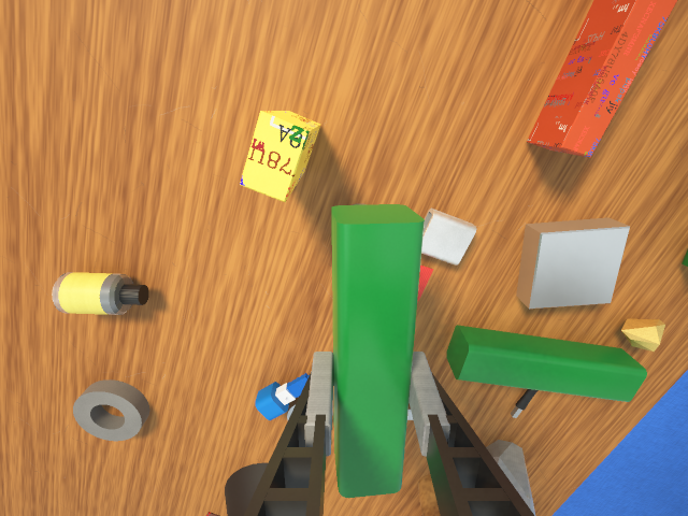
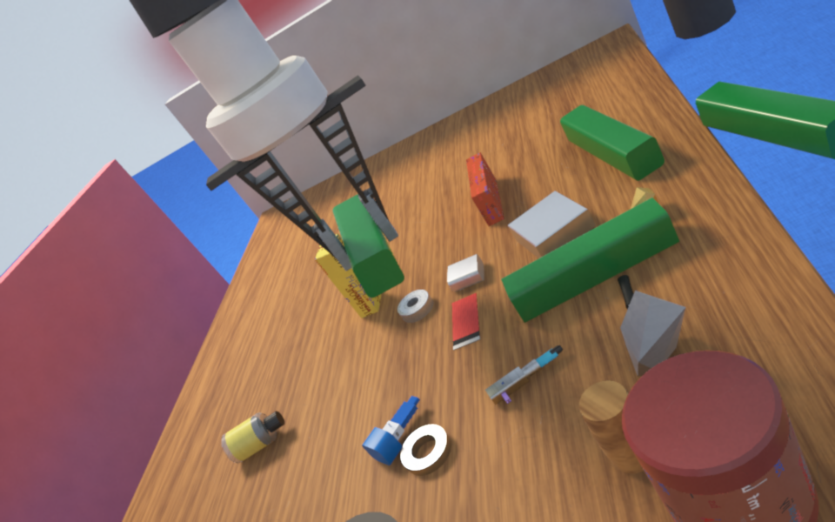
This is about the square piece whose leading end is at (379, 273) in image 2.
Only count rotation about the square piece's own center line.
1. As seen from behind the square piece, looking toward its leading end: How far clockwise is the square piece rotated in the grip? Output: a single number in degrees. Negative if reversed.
-6

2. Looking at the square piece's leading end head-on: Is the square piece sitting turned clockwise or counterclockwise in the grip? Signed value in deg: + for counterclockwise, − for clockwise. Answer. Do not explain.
-6
